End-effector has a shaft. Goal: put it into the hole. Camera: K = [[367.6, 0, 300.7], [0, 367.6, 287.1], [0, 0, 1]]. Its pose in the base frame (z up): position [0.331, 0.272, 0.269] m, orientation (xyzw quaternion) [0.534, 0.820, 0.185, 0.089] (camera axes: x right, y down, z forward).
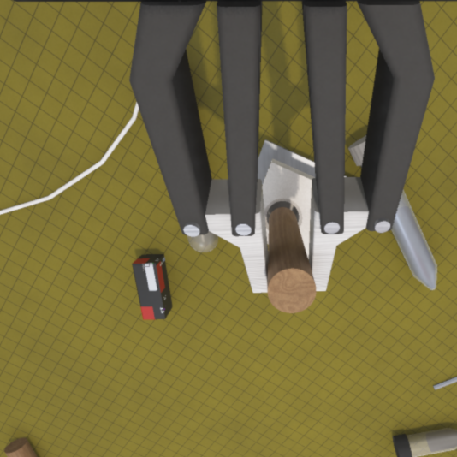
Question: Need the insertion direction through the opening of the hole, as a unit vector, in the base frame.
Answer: [0.00, 0.00, -1.00]
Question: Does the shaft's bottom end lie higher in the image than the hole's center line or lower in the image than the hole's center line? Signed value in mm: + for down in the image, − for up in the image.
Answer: +1.7
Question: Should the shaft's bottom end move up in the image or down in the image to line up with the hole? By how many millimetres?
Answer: 1.7 mm up
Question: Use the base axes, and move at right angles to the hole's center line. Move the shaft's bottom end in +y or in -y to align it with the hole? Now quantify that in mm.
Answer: 0.6 mm -y
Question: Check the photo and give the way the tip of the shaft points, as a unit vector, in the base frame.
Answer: [0.01, -0.02, -1.00]
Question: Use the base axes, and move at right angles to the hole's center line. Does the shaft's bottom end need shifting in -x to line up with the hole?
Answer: Yes
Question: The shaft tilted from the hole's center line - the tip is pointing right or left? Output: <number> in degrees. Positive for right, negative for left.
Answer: -1
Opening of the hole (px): (282,218)
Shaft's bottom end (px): (282,221)
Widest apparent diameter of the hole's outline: 33 px
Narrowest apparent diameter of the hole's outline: 32 px
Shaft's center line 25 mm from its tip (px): (284,232)
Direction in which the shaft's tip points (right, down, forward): [-0.08, -0.40, 0.91]
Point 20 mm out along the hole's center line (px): (283,226)
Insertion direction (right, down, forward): [-0.05, -0.40, 0.92]
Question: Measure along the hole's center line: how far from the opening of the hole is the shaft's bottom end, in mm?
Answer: Can't tell exactly from nearly end-on: probably 0 to 4 mm. A look from the side would help.
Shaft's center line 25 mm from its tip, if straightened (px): (283,232)
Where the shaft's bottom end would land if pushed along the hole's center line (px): (282,221)
